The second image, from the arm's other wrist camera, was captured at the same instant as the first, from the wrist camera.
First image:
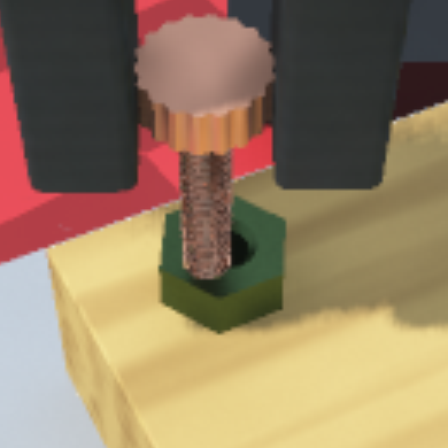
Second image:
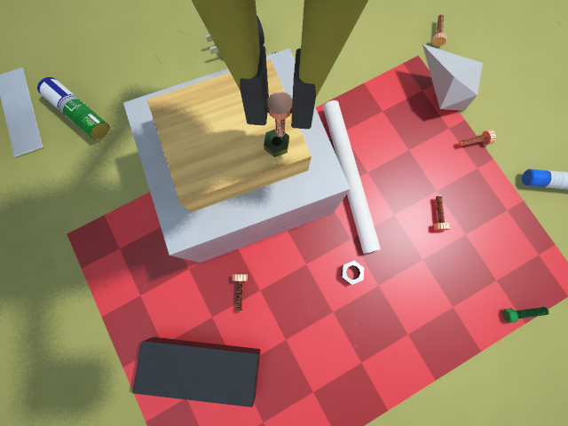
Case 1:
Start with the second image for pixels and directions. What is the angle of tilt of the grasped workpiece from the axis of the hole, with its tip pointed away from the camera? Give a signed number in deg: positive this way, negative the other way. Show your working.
Tip at [280, 132]
20 mm back along its center line: [280, 111]
If it were straight, that would be at [280, 113]
The difference has a component of 2.1 px away from the camera
At about 1.95 px/mm, that's 2.1 / 1.95 = 1.1 mm
Its rear end leans asin(1.1 / 20) = 3° that way, so its tip points toward the camera
Answer: -3

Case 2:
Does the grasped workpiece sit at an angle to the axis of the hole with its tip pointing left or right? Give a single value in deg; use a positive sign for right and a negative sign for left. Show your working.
Tip at [280, 132]
20 mm back along its center line: [280, 111]
If it were straight, that would be at [280, 113]
The difference has a component of 0.1 px right
At about 2.13 px/mm, that's 0.1 / 2.13 = 0.0 mm
Its rear end leans asin(0.0 / 20) = 0° that way
Answer: 0

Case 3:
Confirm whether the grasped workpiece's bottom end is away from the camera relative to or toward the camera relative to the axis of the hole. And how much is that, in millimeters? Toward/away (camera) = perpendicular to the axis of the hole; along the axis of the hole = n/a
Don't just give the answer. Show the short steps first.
The second image: tip at [280, 132], hole at [276, 140]
The first image: tip at [206, 261], hole at [223, 243]
Let g be the gap along the axis, d the offset away from the second image's camera, and s the offset to the right in the second image
s ≈ 2.2 mm
In the second image it looks 3.8 mm out along the axis: 0.41 g + 0.91 d - 0.01 s = 3.8
In the first image it looks -1.8 mm out along the axis: 0.65 g - 0.75 d - 0.1 s = -1.8
Solving: g = 1.6 mm, d = 3.5 mm
Answer: Away, 3.5 mm
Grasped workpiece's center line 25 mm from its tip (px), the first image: [204, 83]
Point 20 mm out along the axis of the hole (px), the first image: [223, 99]
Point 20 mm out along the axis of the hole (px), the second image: [275, 122]
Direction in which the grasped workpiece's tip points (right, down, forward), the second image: [0.00, 0.26, 0.97]
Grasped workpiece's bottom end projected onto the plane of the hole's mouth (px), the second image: [280, 134]
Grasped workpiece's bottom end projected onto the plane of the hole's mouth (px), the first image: [207, 271]
